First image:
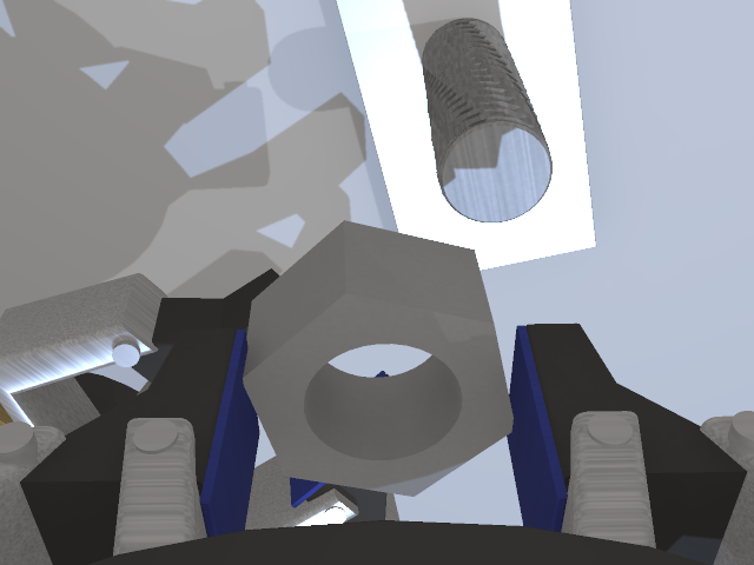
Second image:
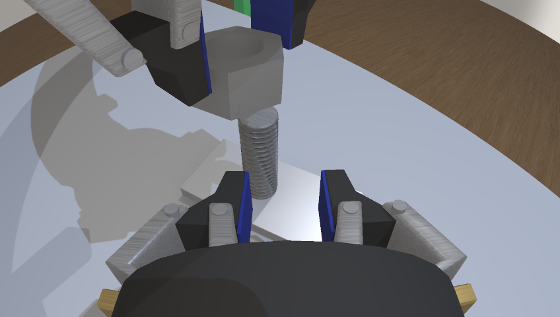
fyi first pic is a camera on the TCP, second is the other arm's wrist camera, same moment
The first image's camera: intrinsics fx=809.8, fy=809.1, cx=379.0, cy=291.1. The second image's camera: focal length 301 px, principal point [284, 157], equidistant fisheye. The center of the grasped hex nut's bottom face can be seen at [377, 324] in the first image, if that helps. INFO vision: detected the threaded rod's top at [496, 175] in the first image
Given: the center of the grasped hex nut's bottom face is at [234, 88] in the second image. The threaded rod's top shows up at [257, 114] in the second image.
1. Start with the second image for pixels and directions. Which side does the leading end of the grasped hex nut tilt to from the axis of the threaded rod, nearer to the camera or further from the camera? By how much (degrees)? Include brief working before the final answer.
If it were straight, the grasped hex nut would be seen about 56° from end-on
It's seen about 57° from end-on
Its back end leans 57 - 56 = 1° further from the camera, so its leading end points nearer to the camera
Final answer: 1 degree nearer
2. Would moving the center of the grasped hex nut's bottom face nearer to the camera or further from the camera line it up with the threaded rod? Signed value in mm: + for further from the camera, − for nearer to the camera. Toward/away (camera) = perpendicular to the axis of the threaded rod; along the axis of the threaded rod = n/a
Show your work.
The second image: leading end at [234, 88], threaded rod at [257, 114]
The first image: leading end at [377, 324], threaded rod at [496, 175]
Let g be the gap along the axis, d the offset away from the second image's camera, and s the offset to the right in the second image
s ≈ -8.7 mm
In the second image it looks 9.4 mm out along the axis: 0.78 g + 0.63 d + 0.02 s = 9.4
In the first image it looks -22.1 mm across the axis (right is positive): 0.87 d + 0.49 s = -22.1
Solving: g = 28.8 mm, d = -20.5 mm
Final answer: 20.5
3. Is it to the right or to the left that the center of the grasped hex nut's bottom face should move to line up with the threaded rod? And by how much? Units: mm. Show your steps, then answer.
Leading end at [234, 88], threaded rod at [257, 114]
Gap along the axis ≈ 28.9 mm
Pushed straight on, it lands at [240, 146]
Its miss has a component of 19.6 px to the left
Scale that way ≈ 2.25 px/mm
Offset = 19.6 / 2.25 = 8.7 mm
Final answer: 8.7 mm right
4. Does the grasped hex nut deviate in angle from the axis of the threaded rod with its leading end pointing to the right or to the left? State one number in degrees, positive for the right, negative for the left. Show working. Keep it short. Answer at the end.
Leading end at [234, 88]
10 mm back along its center line: [233, 64]
If it were straight, that would be at [232, 64]
The difference has a component of 0.9 px to the right
At about 2.97 px/mm, that's 0.9 / 2.97 = 0.3 mm
Its back end leans asin(0.3 / 10) = 2° that way, so its leading end points to the left
Final answer: -2
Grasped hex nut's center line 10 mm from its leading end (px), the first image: [380, 369]
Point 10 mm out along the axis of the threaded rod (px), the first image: [504, 204]
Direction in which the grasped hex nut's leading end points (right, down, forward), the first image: [-0.05, -0.58, 0.81]
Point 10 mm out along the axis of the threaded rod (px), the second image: [257, 96]
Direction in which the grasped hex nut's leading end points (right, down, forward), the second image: [-0.05, 0.70, 0.72]
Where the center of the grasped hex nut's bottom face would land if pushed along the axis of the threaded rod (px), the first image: [376, 223]
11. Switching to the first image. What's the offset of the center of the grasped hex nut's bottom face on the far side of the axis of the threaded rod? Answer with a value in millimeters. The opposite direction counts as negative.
6.1
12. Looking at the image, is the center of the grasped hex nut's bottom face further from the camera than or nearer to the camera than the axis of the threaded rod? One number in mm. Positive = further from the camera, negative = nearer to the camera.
6.1
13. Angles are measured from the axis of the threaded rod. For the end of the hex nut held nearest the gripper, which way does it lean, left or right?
right
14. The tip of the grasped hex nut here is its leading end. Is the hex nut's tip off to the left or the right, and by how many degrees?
The left, 2°
